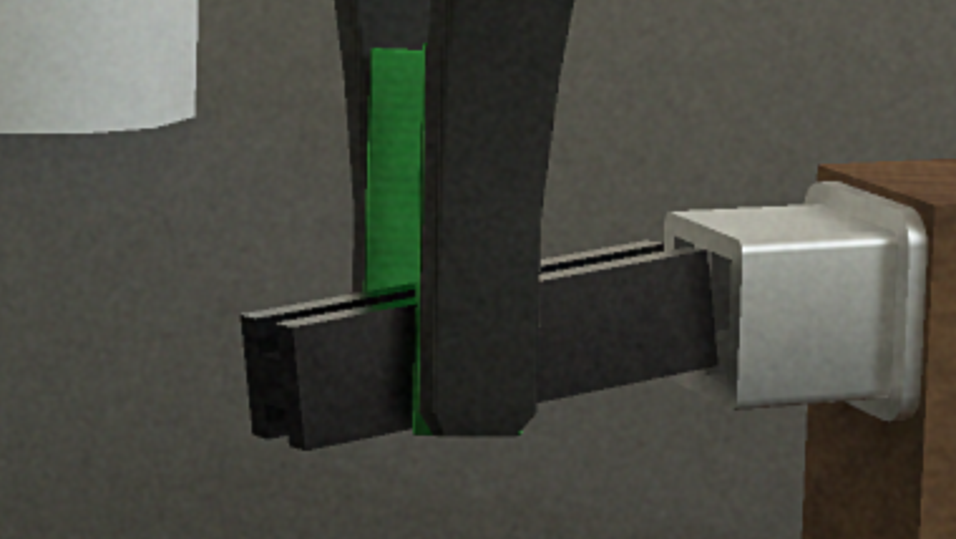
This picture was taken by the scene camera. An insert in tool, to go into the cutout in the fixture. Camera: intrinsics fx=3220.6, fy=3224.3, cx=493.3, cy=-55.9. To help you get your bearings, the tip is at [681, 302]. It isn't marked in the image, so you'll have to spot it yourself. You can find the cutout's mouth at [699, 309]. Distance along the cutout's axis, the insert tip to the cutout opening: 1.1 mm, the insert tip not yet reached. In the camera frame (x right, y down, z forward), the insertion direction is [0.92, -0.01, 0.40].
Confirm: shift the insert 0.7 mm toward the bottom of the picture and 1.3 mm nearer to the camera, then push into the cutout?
No. Swing the insert's tail end 6° toward the top of the picture and 5° further from the camera, pivoting on its tip. Turn it 6° clockwise, as seen from its tail end. Then make that move, and guide it straight in.

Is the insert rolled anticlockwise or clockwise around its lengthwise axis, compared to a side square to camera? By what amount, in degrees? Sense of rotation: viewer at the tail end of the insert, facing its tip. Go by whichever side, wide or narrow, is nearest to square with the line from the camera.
clockwise, 11°

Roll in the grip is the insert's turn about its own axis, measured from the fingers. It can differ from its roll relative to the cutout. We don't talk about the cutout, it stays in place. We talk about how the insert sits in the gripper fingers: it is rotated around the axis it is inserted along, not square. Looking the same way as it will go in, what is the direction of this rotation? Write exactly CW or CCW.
CW
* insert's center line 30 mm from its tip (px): [378, 361]
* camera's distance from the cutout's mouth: 28.4 cm
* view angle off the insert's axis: 59°
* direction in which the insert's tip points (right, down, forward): [0.87, -0.11, 0.48]
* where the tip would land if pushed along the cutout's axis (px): [692, 301]
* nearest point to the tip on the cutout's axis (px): [688, 310]
